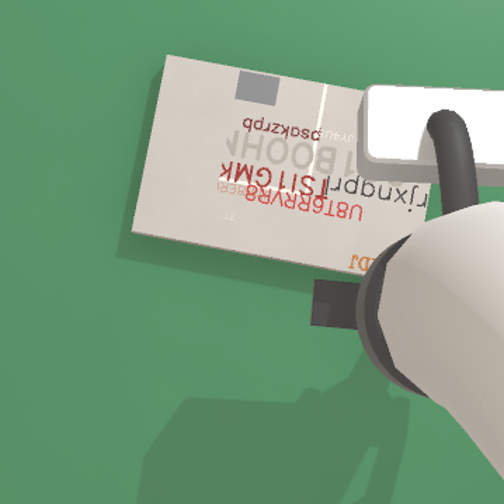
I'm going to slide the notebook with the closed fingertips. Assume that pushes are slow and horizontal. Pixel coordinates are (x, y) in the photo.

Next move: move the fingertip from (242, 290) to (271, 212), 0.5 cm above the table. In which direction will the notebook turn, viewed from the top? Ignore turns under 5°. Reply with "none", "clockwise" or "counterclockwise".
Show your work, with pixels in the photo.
In the photo, it goes mostly up.
The center of mass is at (288, 169).
The push's line passes through the center of mass.
Pushing up, through the center of mass, slides it with almost no turn.
Answer: none
